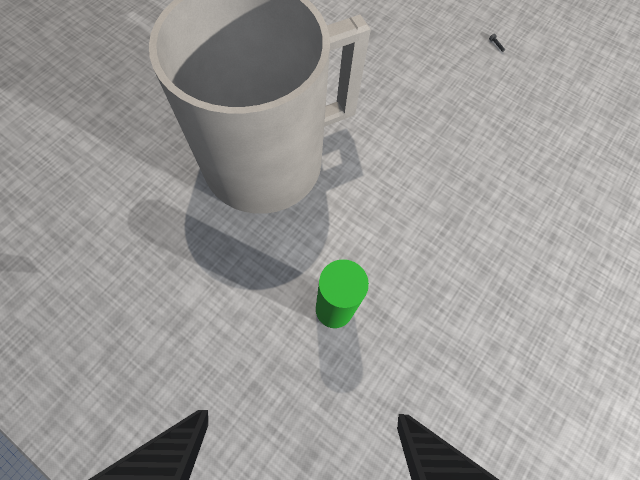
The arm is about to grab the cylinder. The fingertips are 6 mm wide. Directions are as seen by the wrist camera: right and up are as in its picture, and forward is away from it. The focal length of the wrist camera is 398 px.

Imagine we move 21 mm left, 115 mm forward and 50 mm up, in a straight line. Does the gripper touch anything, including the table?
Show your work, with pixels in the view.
Path of the gripper's tip: (303, 419) to (278, 258)
Height above the table: 99 mm to 9 mm
After 66 mm, a finger hits the cylinder at (353, 309).
Answer: Yes

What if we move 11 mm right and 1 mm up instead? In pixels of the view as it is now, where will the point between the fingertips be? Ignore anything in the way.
(334, 416)

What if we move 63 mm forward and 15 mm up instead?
(308, 333)

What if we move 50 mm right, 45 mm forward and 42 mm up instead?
(416, 282)
